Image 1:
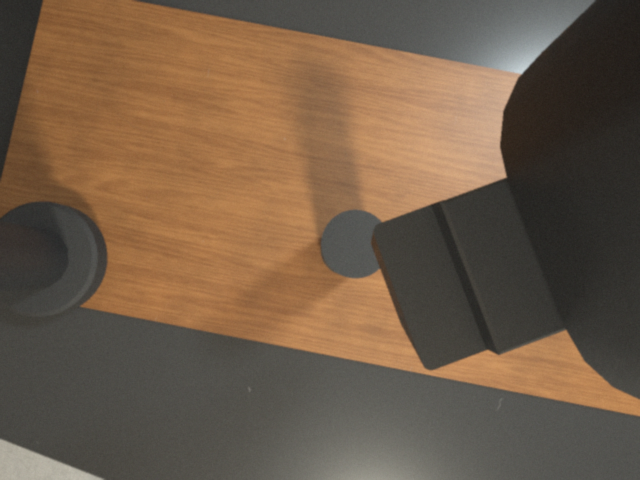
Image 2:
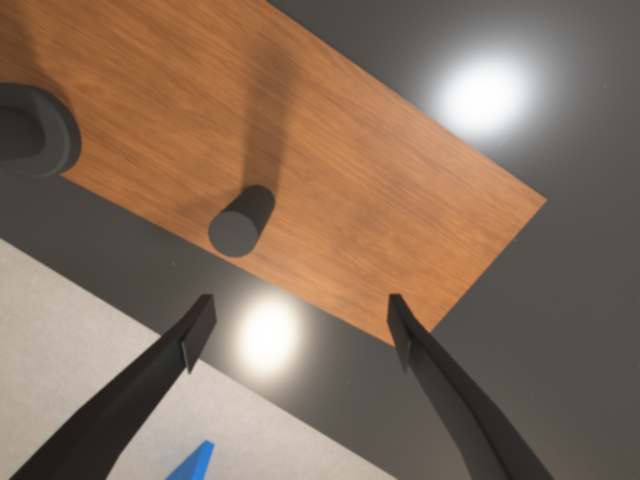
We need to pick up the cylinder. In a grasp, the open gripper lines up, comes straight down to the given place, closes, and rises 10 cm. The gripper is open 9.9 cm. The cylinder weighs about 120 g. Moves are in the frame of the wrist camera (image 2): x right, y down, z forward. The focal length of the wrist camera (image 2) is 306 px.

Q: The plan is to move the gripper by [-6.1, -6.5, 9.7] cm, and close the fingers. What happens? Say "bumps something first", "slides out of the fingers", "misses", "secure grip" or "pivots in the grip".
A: secure grip

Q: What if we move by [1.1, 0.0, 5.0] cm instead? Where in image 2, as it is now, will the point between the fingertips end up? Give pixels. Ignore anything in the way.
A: [320, 292]

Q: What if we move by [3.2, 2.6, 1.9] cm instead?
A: [353, 342]

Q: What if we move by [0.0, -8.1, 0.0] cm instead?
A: [301, 166]

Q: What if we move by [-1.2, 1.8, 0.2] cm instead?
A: [280, 337]

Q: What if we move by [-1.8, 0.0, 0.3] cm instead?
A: [271, 306]

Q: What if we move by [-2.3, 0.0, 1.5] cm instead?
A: [265, 302]

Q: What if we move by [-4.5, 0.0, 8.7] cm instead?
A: [255, 285]
